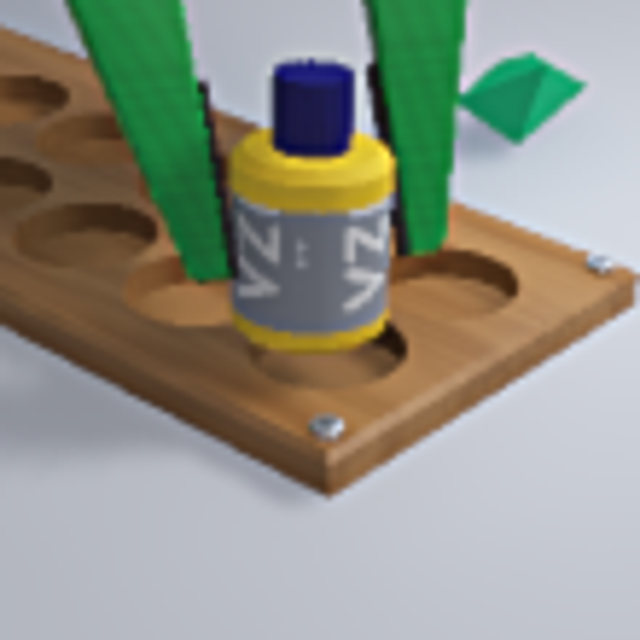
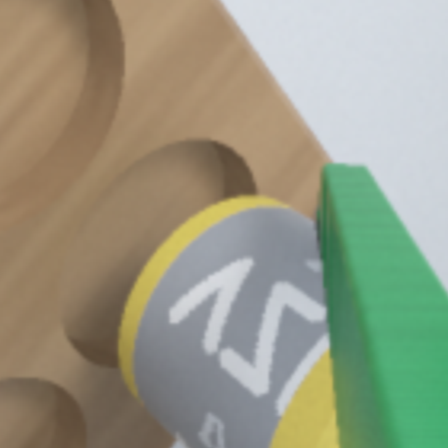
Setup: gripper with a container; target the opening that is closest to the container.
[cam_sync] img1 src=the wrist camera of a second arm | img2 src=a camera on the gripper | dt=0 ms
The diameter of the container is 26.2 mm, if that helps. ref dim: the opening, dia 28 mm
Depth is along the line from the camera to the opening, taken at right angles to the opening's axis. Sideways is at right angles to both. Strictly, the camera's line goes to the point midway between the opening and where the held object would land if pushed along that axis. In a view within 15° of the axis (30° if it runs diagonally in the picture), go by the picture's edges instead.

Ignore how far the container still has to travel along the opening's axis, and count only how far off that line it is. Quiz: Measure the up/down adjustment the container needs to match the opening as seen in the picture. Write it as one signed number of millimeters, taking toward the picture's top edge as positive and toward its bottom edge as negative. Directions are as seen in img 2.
+0.9 mm
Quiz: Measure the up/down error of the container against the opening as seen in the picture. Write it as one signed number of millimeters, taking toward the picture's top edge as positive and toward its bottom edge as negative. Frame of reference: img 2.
-0.9 mm
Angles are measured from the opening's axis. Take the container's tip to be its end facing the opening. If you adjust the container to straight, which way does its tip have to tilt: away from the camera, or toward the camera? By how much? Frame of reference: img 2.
Toward the camera, 5 degrees
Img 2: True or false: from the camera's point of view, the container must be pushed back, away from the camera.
False
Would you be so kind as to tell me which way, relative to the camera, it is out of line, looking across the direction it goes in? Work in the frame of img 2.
Away from the camera
